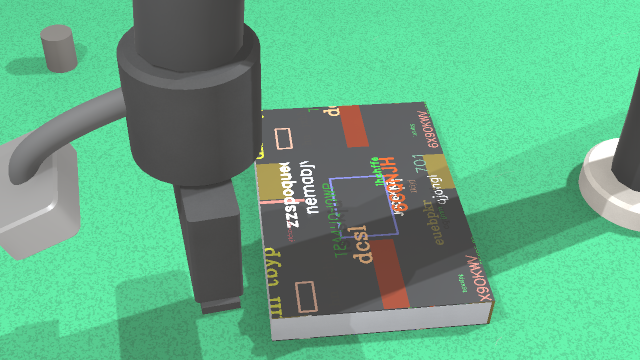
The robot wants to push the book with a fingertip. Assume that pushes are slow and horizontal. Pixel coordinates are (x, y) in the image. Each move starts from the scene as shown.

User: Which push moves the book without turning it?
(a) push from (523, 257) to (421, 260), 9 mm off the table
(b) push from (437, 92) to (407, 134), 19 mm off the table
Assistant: (b)

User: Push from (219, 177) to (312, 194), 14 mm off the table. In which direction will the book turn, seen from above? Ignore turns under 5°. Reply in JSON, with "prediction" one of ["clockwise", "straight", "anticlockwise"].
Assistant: {"prediction": "straight"}

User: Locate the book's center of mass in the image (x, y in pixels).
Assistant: (358, 206)
